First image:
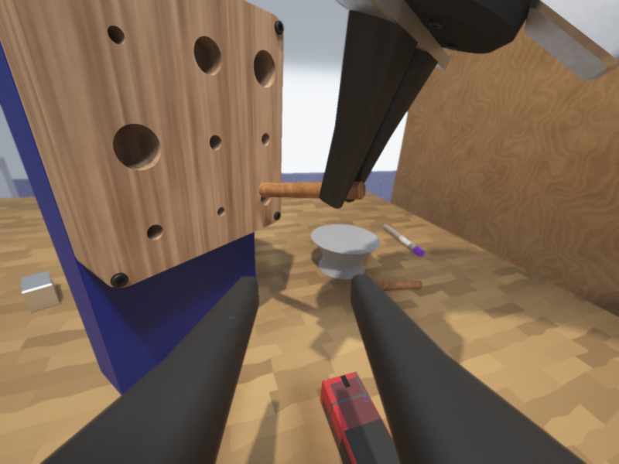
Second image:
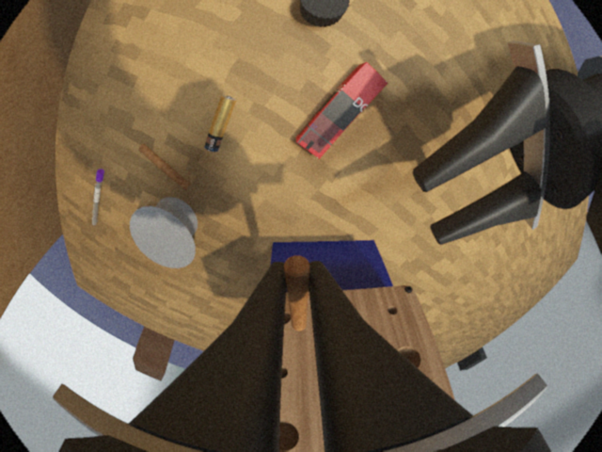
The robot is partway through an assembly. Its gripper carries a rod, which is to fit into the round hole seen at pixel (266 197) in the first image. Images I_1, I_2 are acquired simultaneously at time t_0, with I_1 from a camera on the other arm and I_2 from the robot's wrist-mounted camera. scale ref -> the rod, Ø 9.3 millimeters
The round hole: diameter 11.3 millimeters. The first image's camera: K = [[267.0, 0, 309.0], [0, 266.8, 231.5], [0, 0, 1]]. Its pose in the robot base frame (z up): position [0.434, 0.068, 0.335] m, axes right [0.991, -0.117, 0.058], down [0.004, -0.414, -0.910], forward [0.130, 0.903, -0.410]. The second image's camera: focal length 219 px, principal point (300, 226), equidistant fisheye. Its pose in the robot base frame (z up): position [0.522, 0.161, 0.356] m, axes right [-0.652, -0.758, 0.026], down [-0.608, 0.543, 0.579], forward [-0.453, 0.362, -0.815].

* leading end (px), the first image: (262, 189)
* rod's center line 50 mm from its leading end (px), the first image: (328, 190)
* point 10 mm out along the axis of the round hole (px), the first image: (276, 200)
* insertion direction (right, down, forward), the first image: [-0.83, -0.27, 0.49]
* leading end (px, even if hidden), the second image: (299, 324)
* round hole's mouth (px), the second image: (282, 317)
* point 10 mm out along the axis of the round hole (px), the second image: (281, 310)
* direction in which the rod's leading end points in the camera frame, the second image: [0.00, 0.69, 0.73]
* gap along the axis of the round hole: 7.2 mm
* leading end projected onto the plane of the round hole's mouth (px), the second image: (299, 329)
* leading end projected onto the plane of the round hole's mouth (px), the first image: (254, 187)

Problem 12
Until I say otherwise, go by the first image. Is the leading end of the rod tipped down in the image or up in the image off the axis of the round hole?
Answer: down

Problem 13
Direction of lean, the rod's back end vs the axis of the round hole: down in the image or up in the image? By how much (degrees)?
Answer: up, 10.4°

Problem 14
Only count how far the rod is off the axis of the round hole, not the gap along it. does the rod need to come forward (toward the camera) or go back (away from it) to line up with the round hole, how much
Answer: back, 13.8 mm

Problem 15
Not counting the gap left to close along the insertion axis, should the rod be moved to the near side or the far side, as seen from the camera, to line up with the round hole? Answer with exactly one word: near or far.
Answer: far

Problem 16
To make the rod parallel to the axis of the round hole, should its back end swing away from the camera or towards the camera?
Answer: away

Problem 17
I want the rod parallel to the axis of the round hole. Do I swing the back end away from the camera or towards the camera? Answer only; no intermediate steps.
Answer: away

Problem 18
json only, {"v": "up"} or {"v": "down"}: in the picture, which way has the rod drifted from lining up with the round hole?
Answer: {"v": "up"}

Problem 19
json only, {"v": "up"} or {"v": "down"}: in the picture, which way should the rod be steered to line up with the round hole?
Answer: {"v": "down"}
